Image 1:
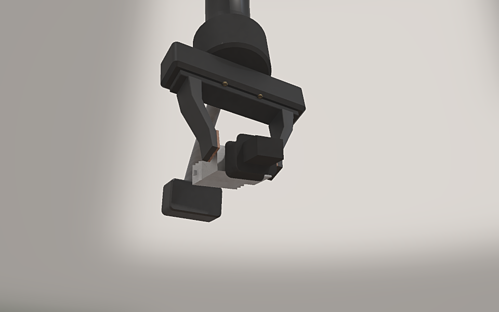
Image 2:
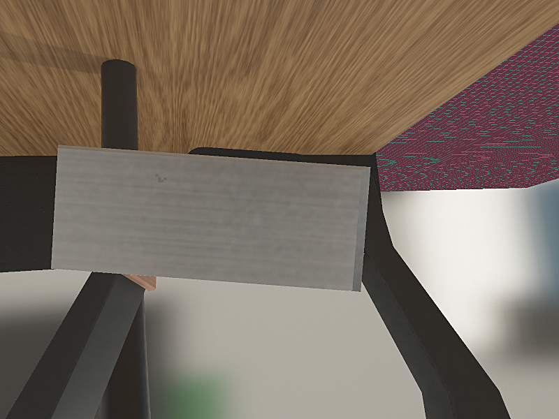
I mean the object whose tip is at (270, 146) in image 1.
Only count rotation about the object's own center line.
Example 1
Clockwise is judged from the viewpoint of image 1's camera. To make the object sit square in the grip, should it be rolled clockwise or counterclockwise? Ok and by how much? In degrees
9° clockwise
